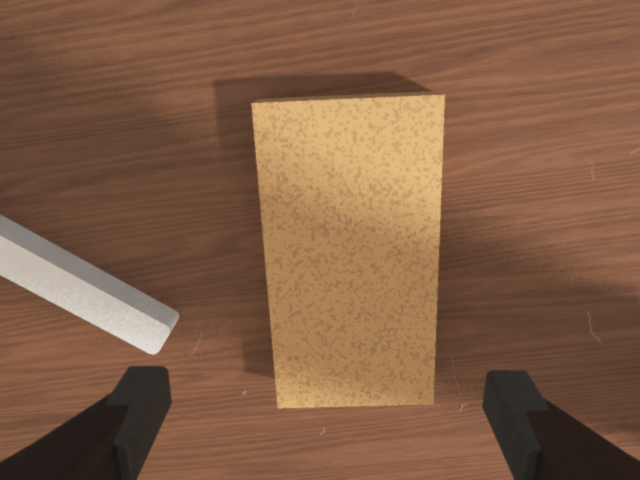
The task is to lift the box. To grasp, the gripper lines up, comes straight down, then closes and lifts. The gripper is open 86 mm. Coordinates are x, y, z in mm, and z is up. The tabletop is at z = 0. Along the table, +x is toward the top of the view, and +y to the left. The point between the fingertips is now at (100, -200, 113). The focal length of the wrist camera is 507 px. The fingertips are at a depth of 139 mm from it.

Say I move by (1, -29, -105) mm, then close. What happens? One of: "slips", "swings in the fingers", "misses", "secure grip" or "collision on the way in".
collision on the way in

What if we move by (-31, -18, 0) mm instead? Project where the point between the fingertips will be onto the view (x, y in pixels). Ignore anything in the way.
(387, 476)

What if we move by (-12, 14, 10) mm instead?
(274, 449)
